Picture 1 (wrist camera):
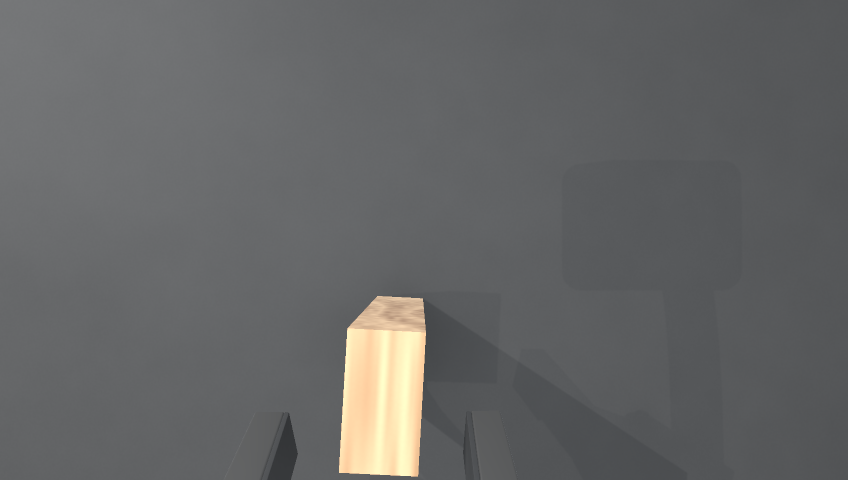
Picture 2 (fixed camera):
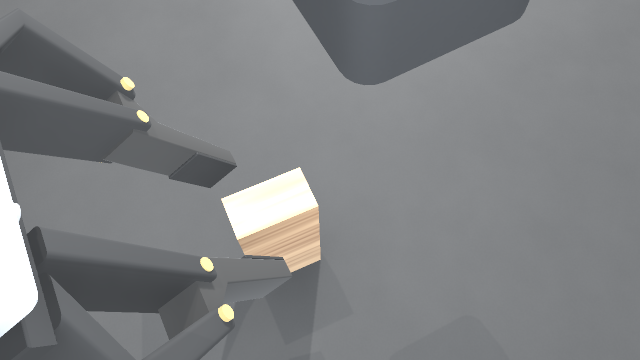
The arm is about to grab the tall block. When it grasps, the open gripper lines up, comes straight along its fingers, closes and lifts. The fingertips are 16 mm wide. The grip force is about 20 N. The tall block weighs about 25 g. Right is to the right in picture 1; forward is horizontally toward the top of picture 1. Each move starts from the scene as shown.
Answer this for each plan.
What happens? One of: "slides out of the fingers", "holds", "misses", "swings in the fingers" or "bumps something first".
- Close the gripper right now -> holds
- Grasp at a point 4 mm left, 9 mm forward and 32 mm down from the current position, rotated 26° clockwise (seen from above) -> holds
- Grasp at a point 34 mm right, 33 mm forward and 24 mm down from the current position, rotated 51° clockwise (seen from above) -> slides out of the fingers
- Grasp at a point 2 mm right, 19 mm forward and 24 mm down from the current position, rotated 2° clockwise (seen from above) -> holds
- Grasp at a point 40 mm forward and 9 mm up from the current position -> misses
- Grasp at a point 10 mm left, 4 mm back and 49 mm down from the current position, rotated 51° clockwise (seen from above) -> slides out of the fingers
